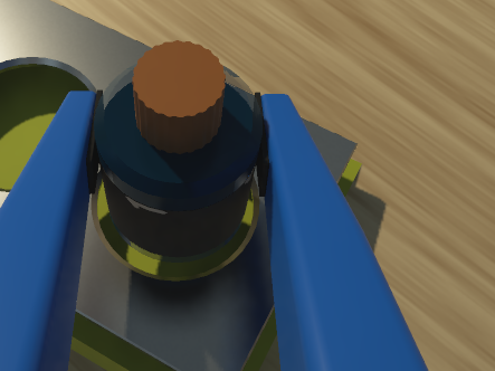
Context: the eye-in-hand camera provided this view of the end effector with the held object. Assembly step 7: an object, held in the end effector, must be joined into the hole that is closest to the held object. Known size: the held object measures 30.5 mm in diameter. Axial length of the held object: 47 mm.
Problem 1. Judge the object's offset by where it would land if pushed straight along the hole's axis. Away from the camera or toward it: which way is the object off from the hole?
toward
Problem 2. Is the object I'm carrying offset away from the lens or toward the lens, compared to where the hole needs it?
It's offset toward the lens.
